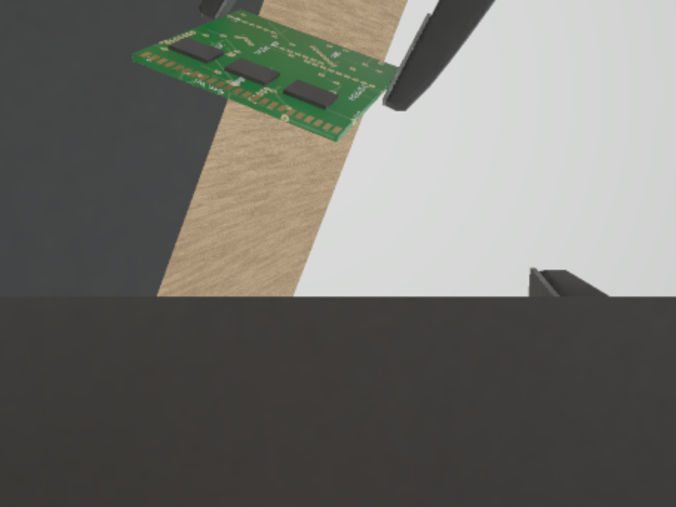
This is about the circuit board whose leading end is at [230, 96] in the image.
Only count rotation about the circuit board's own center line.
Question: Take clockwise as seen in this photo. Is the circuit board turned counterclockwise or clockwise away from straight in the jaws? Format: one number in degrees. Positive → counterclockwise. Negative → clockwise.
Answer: 5

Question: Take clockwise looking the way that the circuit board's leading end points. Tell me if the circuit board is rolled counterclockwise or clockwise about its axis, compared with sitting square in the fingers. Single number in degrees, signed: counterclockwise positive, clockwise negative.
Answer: -5

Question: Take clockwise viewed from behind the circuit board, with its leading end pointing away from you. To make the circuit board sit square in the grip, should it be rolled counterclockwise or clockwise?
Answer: counterclockwise

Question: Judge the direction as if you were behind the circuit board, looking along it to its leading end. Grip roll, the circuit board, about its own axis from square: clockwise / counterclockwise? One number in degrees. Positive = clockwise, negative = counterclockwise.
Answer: 5
